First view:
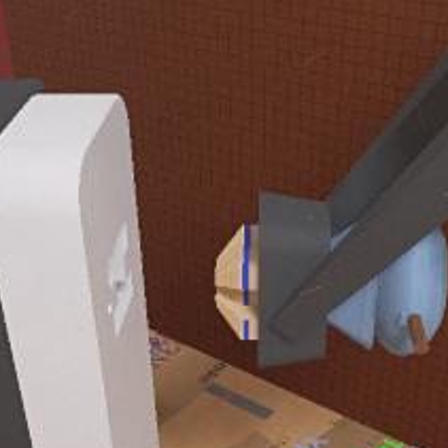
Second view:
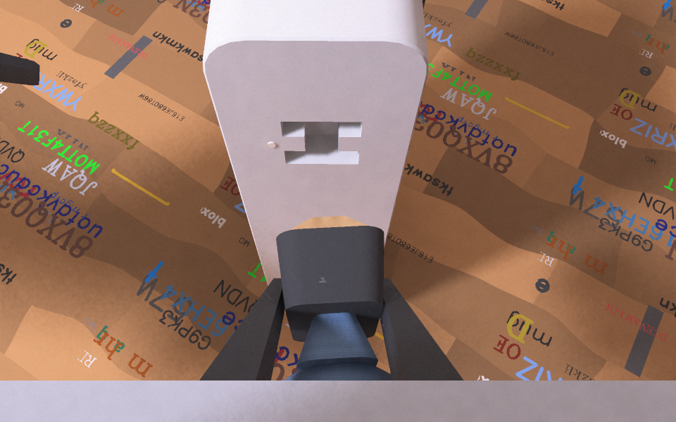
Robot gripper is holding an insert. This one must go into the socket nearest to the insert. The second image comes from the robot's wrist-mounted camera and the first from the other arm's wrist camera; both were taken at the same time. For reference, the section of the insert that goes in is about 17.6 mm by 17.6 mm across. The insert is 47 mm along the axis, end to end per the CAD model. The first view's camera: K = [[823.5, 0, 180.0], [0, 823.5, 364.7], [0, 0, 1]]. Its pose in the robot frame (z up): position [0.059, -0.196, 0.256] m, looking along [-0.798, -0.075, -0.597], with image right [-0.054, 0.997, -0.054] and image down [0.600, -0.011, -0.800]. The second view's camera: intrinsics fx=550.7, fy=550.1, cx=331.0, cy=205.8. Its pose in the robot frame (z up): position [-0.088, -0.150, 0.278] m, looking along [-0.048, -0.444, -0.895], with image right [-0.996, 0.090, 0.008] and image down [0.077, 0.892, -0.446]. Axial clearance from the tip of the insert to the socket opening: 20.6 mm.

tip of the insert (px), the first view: [216, 282]
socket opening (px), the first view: [121, 278]
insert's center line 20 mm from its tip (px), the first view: [310, 281]
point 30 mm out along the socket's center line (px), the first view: [259, 282]
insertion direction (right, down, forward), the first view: [-0.99, -0.04, 0.15]
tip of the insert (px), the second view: [328, 223]
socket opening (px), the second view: [321, 144]
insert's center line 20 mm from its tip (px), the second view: [333, 309]
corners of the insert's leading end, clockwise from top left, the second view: [311, 217], [344, 215], [343, 229], [312, 230]
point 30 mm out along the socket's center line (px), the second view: [320, 260]
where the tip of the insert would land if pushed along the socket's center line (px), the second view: [328, 146]
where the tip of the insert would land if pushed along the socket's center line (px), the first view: [122, 279]

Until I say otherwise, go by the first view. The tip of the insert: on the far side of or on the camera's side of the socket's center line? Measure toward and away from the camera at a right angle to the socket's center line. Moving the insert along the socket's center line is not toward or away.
far side

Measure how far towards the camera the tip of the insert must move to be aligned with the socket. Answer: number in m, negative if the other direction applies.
+0.002

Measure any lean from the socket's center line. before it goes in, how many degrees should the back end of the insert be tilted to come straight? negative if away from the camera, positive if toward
+3°

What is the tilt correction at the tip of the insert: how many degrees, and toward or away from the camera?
3° away from the camera

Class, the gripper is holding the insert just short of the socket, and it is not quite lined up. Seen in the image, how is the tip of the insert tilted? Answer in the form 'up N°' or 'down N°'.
down 2°

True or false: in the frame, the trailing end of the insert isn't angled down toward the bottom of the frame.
True

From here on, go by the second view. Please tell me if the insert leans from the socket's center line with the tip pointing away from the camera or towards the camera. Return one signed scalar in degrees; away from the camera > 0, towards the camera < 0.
0

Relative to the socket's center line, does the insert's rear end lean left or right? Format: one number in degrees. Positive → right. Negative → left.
+3

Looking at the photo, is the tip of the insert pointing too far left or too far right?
It's pointing too far left.
